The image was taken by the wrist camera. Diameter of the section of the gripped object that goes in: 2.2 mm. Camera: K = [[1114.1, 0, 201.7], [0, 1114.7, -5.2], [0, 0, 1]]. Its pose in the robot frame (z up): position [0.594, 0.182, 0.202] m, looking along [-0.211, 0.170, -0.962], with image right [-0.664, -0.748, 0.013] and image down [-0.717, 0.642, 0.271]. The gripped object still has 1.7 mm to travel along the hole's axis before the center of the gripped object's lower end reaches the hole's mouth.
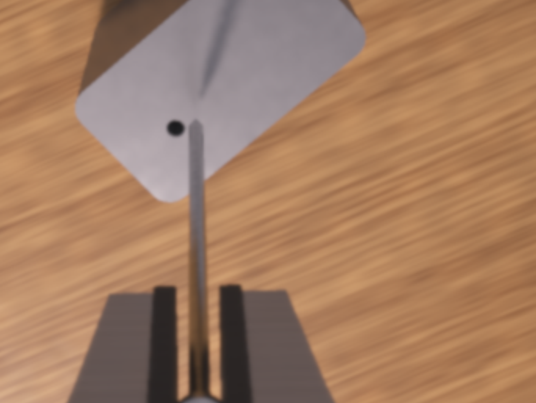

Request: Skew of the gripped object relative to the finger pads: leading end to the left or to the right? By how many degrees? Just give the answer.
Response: 0 deg
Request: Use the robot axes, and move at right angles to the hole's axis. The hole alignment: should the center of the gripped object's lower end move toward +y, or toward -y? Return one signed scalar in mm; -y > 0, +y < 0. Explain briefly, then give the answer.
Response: Move to the right ≈ -3.1 mm, along [-0.67, -0.74, 0.00]
Move away from the viewer ≈ 2.2 mm, along [-0.74, 0.67, 0.00]
y: -3.1 × -0.74 + 2.2 × 0.67 = 3.8 mm
Answer: -3.8
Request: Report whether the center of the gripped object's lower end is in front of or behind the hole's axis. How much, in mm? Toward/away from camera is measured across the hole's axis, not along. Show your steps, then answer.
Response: Leading end at [195, 119], hole at [175, 128]
Gap along the axis ≈ 1.7 mm
Pushed straight in, it lands at [195, 115]
Its miss has a component of 13.0 px toward the viewer
Scale that way ≈ 5.95 px/mm
Offset = 13.0 / 5.95 = 2.2 mm
Answer: 2.2 mm in front
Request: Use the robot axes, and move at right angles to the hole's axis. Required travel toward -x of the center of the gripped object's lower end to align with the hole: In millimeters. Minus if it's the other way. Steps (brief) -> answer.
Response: Move to the right ≈ -3.1 mm, along [-0.67, -0.74, 0.00]
Move away from the viewer ≈ 2.2 mm, along [-0.74, 0.67, 0.00]
x: -3.1 × -0.67 + 2.2 × -0.74 = 0.4 mm
Answer: -0.4
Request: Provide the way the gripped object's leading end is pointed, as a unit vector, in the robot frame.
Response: [-0.01, 0.00, -1.00]
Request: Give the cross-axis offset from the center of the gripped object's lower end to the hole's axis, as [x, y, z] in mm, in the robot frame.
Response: [0.5, 3.8, 0.0]
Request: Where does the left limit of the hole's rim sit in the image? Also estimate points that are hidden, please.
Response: [167, 128]
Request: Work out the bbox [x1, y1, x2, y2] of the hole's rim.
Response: [167, 120, 184, 136]
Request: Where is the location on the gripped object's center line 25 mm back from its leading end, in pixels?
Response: [196, 188]
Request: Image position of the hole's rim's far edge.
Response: [175, 136]
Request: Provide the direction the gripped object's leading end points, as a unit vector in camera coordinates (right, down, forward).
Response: [-0.01, -0.26, 0.96]
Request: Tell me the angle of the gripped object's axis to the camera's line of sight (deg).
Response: 22
